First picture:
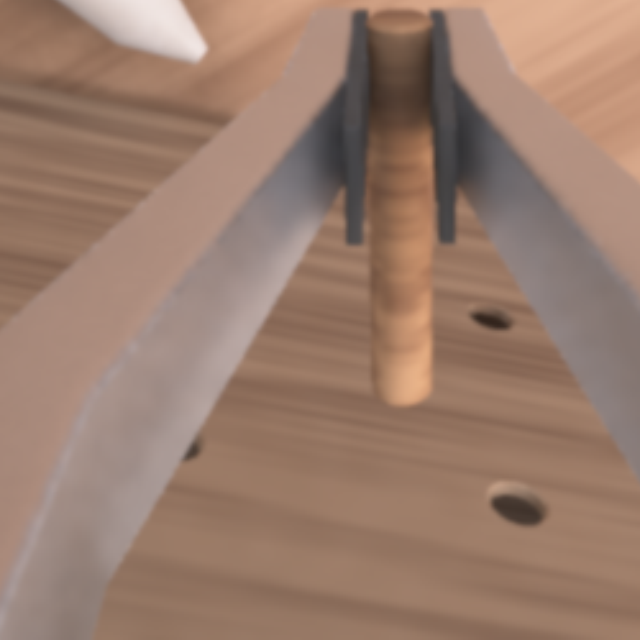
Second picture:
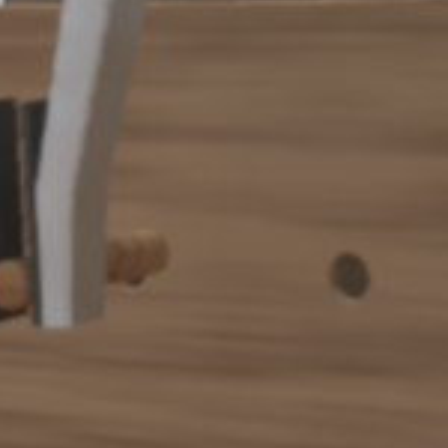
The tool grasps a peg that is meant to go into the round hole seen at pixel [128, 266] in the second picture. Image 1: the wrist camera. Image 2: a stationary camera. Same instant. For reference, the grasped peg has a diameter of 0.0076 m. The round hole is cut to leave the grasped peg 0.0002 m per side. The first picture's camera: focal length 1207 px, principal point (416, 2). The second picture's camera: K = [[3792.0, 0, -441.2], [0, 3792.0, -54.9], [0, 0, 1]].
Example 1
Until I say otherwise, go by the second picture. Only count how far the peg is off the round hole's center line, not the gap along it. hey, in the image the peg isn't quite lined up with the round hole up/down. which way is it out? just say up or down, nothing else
up

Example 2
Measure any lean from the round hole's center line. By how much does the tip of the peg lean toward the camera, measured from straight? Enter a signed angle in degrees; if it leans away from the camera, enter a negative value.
-13°

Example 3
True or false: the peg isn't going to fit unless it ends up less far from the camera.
False
